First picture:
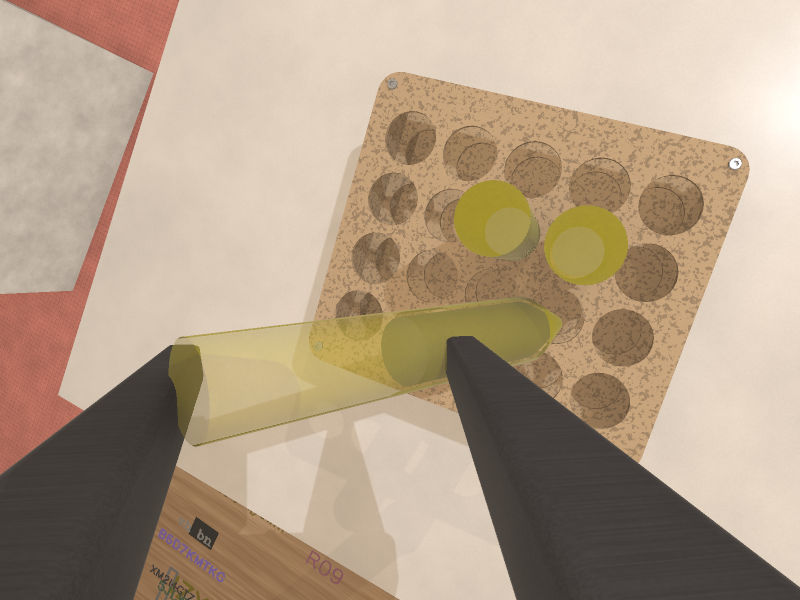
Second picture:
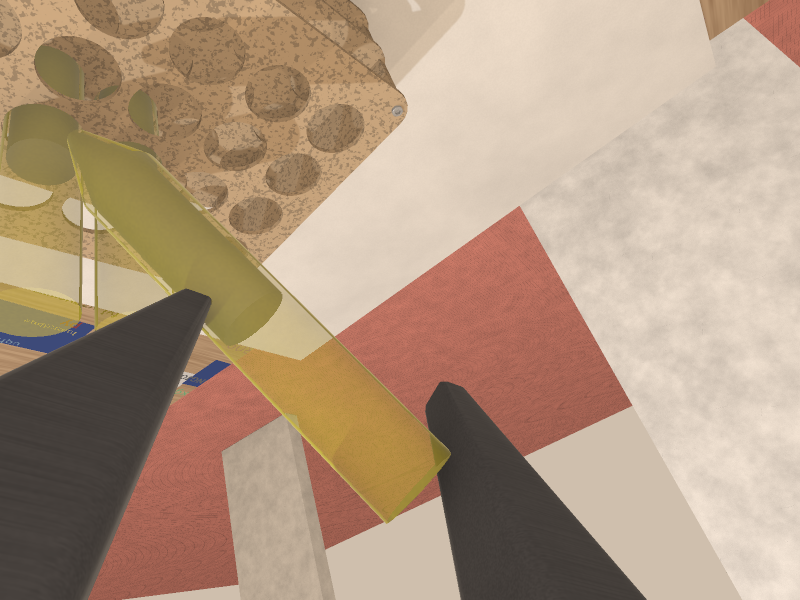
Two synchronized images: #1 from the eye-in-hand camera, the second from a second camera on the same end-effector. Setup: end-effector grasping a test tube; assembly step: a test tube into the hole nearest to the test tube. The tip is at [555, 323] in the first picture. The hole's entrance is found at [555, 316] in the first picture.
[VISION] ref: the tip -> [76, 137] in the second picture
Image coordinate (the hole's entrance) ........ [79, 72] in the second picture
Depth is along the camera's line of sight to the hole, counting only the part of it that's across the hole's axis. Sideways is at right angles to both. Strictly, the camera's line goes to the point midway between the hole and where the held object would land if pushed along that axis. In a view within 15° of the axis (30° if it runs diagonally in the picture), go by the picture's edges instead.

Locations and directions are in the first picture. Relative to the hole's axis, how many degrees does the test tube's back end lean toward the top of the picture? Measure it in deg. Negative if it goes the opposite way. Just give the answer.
-2
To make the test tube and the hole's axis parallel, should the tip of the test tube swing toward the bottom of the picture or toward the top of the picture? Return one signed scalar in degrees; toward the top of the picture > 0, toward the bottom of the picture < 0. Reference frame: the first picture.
-2
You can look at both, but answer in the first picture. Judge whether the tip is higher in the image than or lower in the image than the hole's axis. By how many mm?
0.0 mm
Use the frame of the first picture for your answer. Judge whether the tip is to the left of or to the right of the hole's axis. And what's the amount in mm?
Right, 0.3 mm
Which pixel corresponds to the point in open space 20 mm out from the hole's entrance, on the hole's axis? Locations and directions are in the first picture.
[554, 321]
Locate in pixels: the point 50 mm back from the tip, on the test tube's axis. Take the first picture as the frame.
[449, 342]
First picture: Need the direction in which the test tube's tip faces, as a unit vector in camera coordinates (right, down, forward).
[0.75, -0.08, 0.65]
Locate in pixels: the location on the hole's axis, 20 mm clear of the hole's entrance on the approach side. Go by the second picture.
[78, 117]
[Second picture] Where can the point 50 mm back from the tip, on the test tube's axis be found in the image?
[207, 271]
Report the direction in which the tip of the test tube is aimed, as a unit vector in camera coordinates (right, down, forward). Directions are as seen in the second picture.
[-0.71, -0.68, 0.17]
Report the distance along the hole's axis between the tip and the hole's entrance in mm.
28.0 mm
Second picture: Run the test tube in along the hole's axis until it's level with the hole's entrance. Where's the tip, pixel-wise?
[78, 72]
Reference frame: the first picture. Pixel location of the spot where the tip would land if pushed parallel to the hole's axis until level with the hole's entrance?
[555, 316]
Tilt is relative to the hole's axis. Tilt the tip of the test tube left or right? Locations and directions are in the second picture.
Right
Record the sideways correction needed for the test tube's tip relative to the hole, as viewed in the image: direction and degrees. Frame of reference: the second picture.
Right, 33°
